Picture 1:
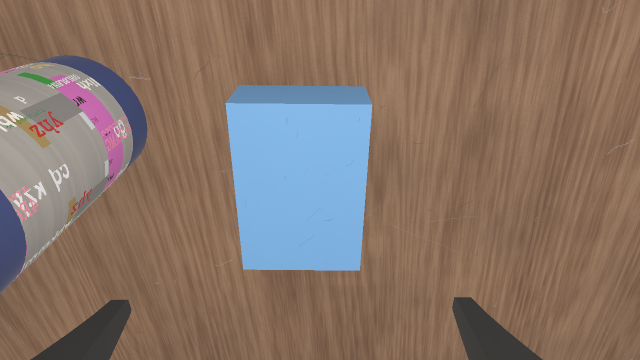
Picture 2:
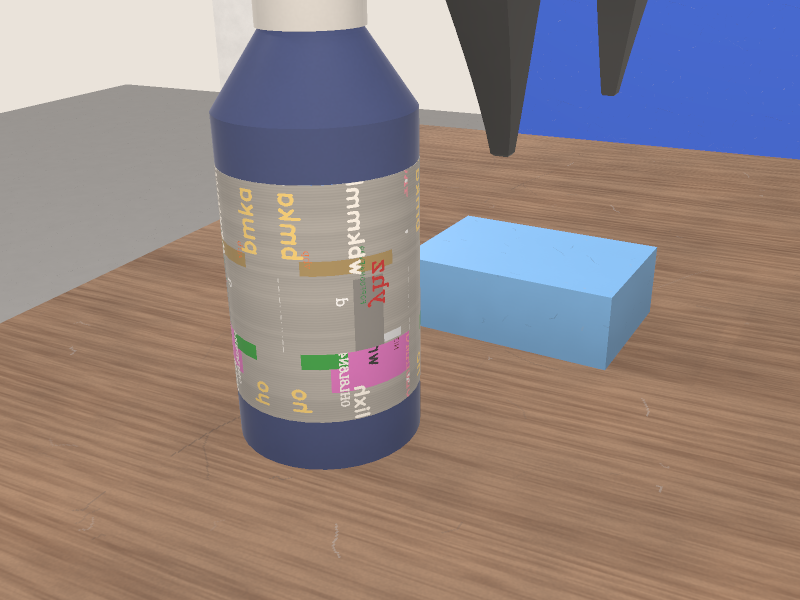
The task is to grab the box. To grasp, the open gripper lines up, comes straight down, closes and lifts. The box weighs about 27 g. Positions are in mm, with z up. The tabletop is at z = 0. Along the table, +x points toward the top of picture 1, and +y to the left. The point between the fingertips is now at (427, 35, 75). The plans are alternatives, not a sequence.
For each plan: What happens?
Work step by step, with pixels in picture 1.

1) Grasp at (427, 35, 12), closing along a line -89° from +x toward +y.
Open fingertips: (191, 199) and (410, 197)
Their height above the table: 12 mm
Way in: clear.
The fingers overlap it by 14 mm from their tips.
Width at the pads: 52 mm
Once gripped, the pads press on it head-on.
Weight: about 27 g
Center of mass: (301, 181), 10 mm horizontally from the middle of where it's gripped
The pads can hold that.
Answer: It's held firmly, and lifts cleanly.

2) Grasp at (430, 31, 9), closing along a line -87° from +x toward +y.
Open fingertips: (201, 194) and (419, 183)
Their height above the table: 9 mm
Way in: clear.
The fingers overlap it by 17 mm from their tips.
Width at the pads: 53 mm
Once gripped, the pads press on it head-on.
Weight: about 27 g
Center of mass: (301, 181), 6 mm horizontally from the middle of where it's gripped
The pads can hold that.
Answer: It's held firmly, and lifts cleanly.

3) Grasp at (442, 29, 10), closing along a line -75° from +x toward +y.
Open fingertips: (208, 192) and (426, 138)
Their height above the table: 10 mm
Way in: clear.
The fingers overlap it by 17 mm from their tips.
Width at the pads: 57 mm
Once gripped, the pads press on it about 15° from head-on.
Weight: about 27 g
Center of mass: (301, 181), 4 mm horizontally from the middle of where it's gripped
The pads can hold that.
Answer: It's held firmly, and lifts cleanly.

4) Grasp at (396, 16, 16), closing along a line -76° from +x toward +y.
Open fingertips: (243, 277) and (447, 238)
Their height above the table: 16 mm
Way in: clear.
The fingers overlap it by 10 mm from their tips.
They only catch its edge, so the first finger pushes it aside.
Answer: A finger catches its edge, and pushes it aside.

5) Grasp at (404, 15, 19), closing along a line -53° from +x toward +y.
Open fingertips: (262, 295) and (438, 193)
Their height above the table: 19 mm
Way in: clear.
The fingers overlap it by 8 mm from their tips.
They meet a corner or a slope.
That's too steep for friction to hold.
Answer: It slips out as the fingers close.

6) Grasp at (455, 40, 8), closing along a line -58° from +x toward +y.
Open fingertips: (197, 191) and (390, 74)
Their height above the table: 8 mm
Way in: clear.
The fingers overlap it by 18 mm from their tips.
Width at the pads: 63 mm
Once gripped, the pads press on it about 15° from head-on.
Weight: about 27 g
Center of mass: (301, 181), 23 mm horizontally from the middle of where it's gripped
The pads can hold that.
Answer: It's held firmly, and lifts cleanly.

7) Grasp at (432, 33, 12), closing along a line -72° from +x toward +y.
Open fingertips: (204, 218) and (415, 158)
Their height above the table: 12 mm
Way in: clear.
The fingers overlap it by 14 mm from their tips.
Width at the pads: 57 mm
Once gripped, the pads press on it about 15° from head-on.
Weight: about 27 g
Center of mass: (301, 181), 6 mm horizontally from the middle of where it's gripped
The pads can hold that.
Answer: It's held firmly, and lifts cleanly.

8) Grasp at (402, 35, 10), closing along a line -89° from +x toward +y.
Open fingertips: (199, 243) and (403, 239)
Their height above the table: 10 mm
Way in: clear.
The fingers overlap it by 16 mm from their tips.
Width at the pads: 52 mm
Once gripped, the pads press on it head-on.
Weight: about 27 g
Center of mass: (301, 181), 35 mm horizontally from the middle of where it's gripped
The pads can hold that.
Answer: It's held firmly, and lifts cleanly.
